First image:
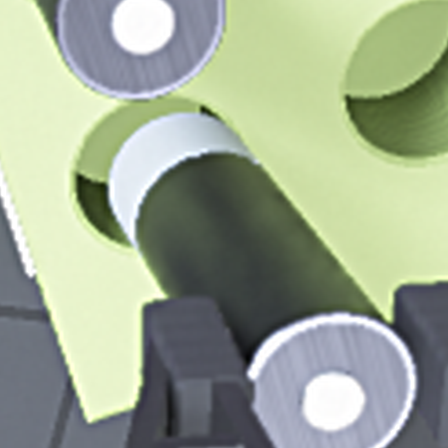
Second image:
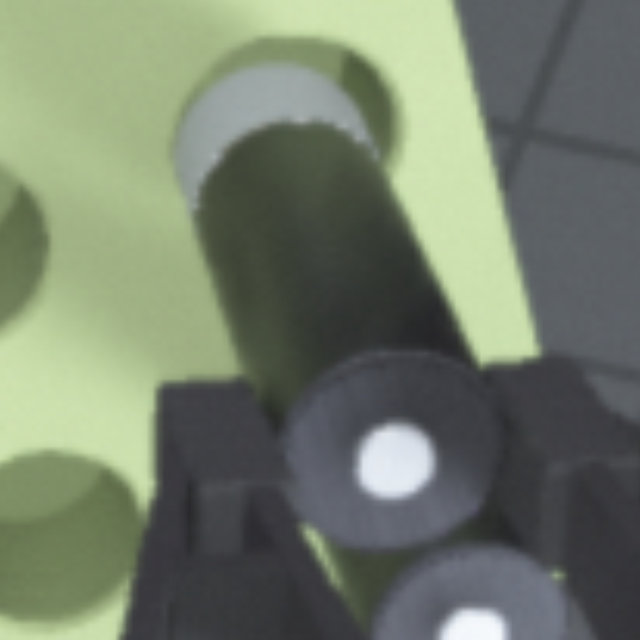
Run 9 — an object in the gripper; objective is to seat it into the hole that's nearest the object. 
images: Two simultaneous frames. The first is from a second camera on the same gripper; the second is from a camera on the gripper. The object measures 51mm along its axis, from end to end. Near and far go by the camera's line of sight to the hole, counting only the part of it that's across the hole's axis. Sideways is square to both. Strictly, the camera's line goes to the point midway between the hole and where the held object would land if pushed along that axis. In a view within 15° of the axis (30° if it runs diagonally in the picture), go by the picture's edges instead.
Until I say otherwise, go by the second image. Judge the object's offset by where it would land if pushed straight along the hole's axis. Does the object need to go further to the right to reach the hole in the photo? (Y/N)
Y

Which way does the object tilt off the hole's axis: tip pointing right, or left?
right

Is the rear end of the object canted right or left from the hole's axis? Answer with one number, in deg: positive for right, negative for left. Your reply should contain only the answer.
-2.5
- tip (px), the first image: [179, 179]
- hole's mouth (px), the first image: [158, 176]
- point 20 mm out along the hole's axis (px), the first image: [199, 255]
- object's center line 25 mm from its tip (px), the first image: [245, 275]
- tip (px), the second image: [267, 149]
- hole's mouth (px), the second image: [288, 141]
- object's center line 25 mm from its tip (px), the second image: [322, 285]
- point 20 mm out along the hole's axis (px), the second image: [344, 240]
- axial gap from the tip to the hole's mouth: 1.3 mm
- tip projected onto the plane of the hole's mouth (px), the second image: [264, 143]
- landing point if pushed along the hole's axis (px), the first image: [176, 175]
